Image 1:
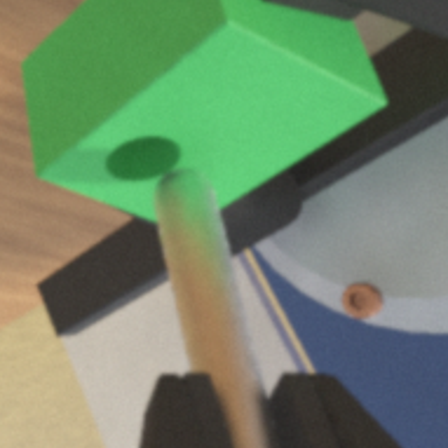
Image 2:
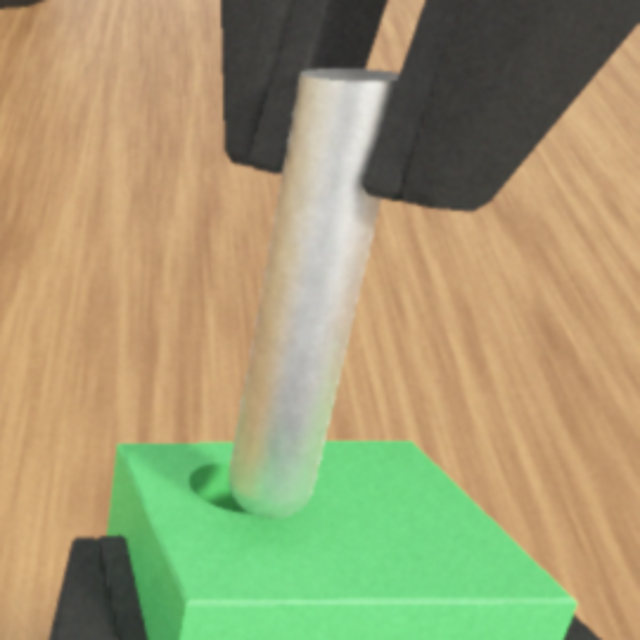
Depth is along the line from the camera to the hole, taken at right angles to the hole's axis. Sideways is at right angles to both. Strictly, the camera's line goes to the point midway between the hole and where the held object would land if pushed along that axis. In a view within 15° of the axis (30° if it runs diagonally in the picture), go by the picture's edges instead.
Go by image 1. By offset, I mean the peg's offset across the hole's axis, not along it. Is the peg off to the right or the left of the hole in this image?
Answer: The right

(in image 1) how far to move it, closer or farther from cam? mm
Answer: closer, 3 mm
